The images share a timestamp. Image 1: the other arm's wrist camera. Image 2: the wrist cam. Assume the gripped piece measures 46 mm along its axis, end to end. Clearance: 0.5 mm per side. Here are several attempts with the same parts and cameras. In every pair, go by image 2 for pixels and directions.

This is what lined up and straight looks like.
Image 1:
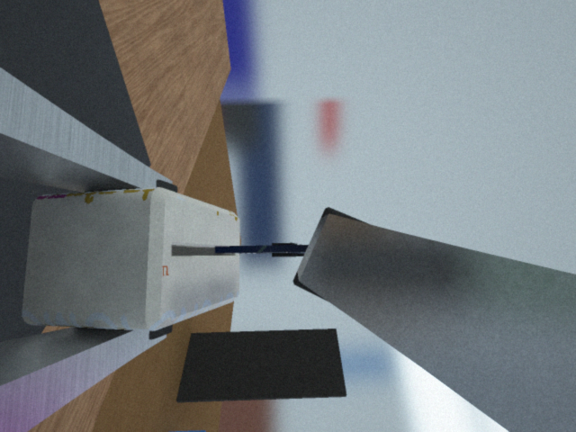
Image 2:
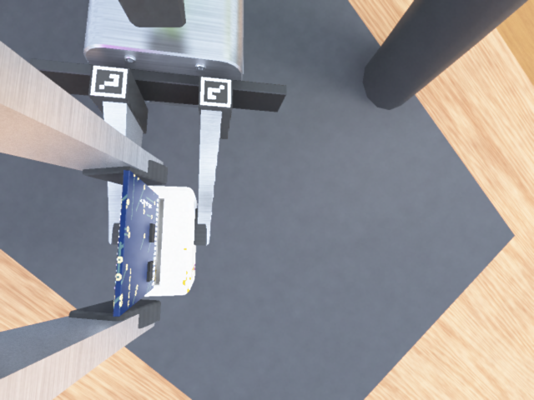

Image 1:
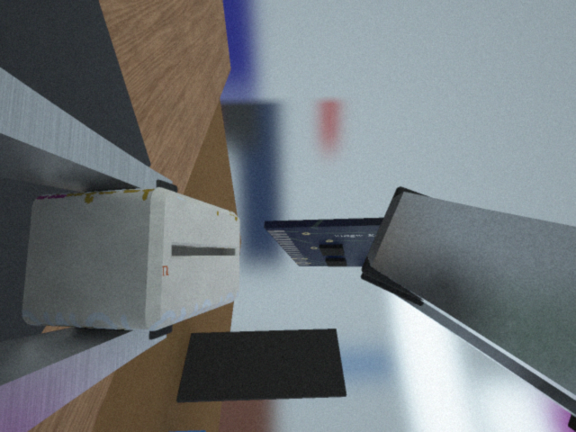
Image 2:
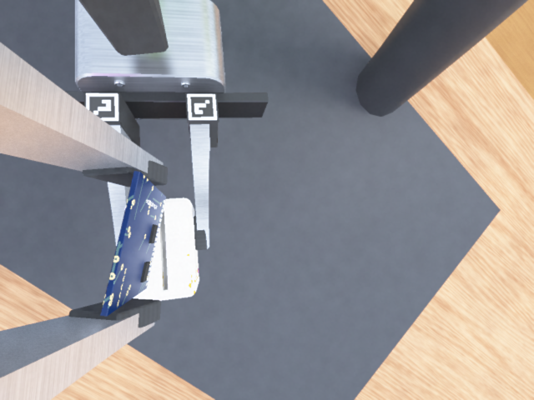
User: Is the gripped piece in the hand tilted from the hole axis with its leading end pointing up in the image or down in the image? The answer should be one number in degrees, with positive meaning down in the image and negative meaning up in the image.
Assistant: 0
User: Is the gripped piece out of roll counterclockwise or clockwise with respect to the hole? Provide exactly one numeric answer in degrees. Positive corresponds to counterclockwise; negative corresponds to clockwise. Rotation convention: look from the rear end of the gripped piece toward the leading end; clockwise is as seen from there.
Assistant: -14
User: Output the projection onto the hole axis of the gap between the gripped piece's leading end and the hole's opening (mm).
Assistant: 23 mm
